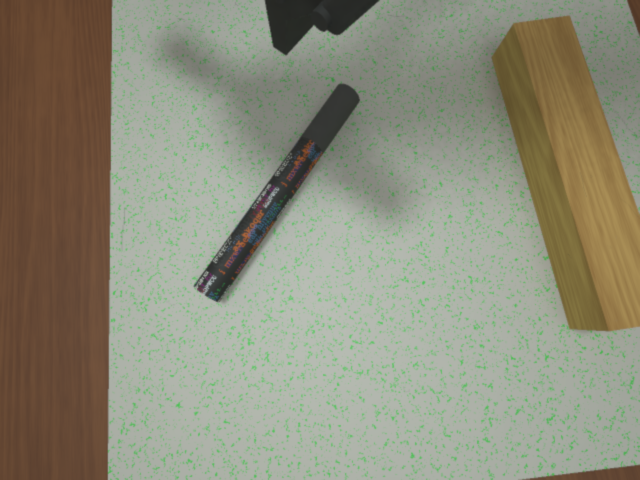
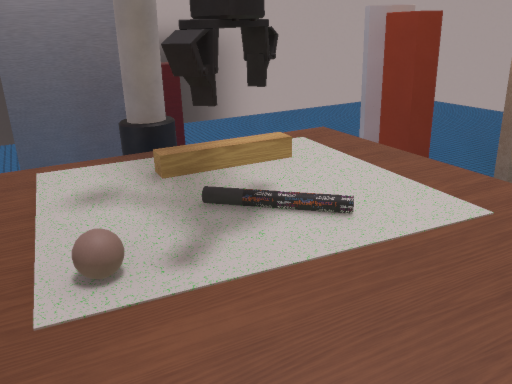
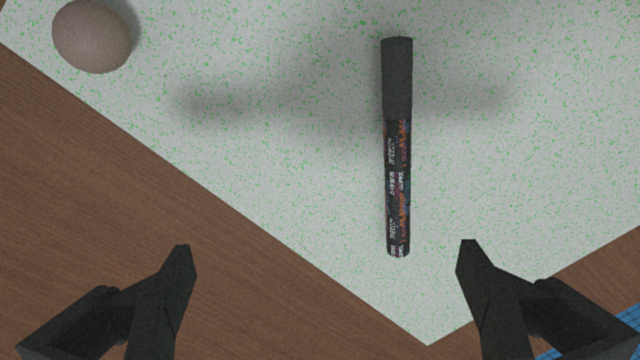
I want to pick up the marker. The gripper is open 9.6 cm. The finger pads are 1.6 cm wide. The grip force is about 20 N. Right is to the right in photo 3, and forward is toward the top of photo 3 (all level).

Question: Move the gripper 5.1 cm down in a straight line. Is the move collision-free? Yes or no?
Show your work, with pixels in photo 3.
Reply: Path of the gripper's tip: (325, 258) to (323, 182)
Height above the table: 10.9 cm to 5.8 cm
Nothing is in the way.
Answer: Yes
